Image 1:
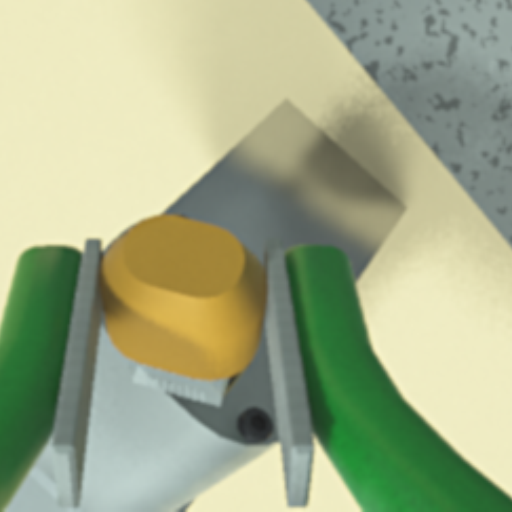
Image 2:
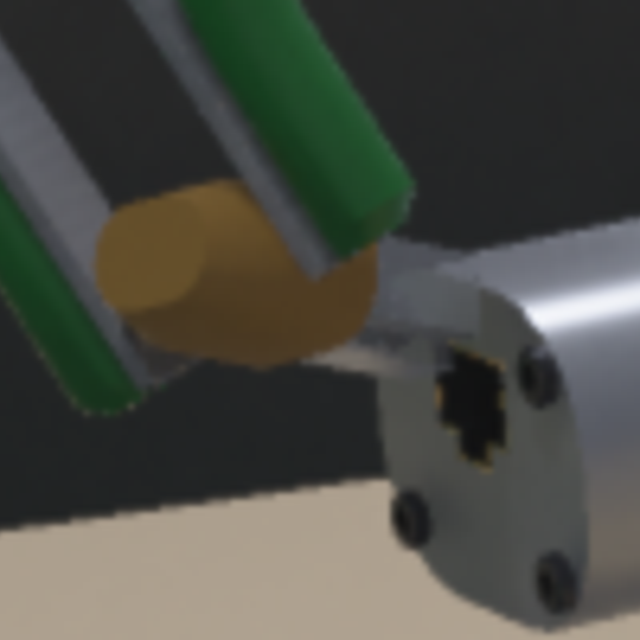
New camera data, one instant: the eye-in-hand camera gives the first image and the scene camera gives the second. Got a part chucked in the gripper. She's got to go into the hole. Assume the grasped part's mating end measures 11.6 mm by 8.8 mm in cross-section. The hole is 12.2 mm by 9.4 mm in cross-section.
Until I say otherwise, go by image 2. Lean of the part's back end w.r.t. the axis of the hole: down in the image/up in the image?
up
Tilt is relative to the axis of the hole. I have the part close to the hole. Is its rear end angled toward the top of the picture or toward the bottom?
Top
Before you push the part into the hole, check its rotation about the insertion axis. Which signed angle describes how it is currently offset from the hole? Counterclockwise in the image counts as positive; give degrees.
+20°
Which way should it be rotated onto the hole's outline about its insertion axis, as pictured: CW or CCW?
CW
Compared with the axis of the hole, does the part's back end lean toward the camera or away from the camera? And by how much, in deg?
toward, 24°
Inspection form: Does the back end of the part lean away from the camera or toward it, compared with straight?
The back end leans 24° toward the camera.
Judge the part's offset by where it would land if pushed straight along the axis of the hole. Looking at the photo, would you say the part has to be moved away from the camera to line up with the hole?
Yes
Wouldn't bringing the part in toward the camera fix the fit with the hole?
No
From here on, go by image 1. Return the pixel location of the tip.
(183, 372)
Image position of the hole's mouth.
(202, 349)
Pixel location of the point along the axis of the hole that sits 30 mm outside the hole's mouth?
(327, 235)
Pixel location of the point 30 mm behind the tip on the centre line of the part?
(183, 266)
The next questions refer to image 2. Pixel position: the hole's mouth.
(470, 394)
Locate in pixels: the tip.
(428, 308)
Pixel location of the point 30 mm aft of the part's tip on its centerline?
(171, 257)
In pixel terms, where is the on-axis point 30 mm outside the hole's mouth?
(138, 462)
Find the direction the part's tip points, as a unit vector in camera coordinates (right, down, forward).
[0.65, 0.04, 0.76]
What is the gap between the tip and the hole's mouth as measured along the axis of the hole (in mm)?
3 mm
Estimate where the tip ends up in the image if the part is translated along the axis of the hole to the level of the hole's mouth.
(462, 301)
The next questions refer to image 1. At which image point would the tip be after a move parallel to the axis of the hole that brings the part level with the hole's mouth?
(172, 382)
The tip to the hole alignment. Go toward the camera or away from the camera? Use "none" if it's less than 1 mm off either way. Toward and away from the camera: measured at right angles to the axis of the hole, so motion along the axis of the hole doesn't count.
away
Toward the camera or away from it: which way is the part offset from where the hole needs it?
Toward
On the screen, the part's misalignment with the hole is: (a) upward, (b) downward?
(b) downward
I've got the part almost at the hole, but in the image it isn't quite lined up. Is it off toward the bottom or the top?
bottom
